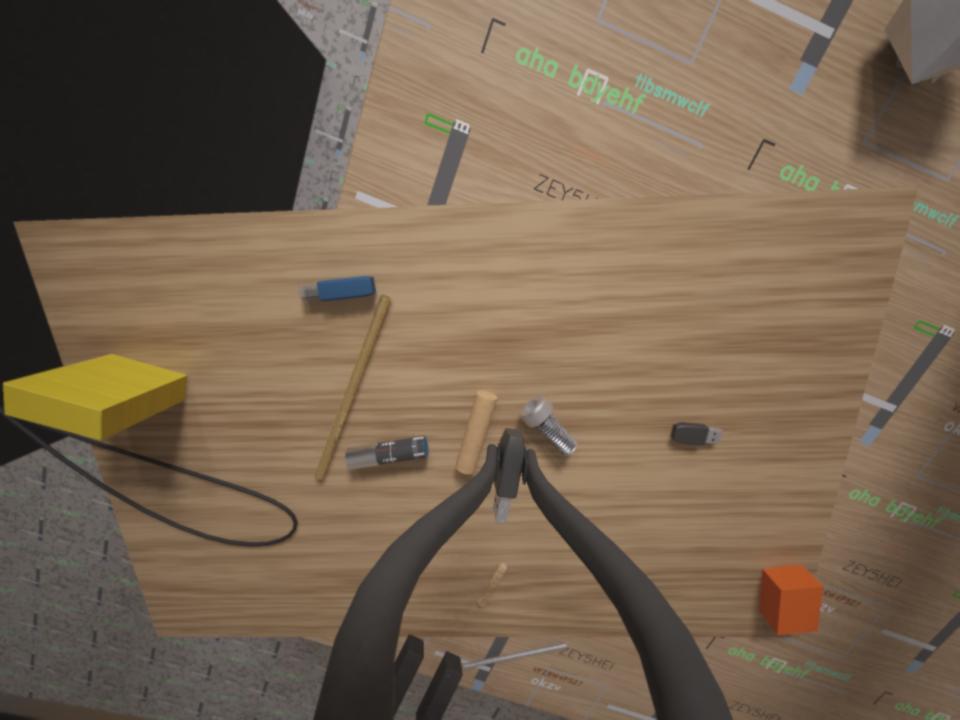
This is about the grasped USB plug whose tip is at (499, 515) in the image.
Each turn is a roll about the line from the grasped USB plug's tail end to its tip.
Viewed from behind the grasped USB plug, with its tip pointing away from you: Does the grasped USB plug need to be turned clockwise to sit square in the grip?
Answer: Yes
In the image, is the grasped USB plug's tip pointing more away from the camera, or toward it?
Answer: Away
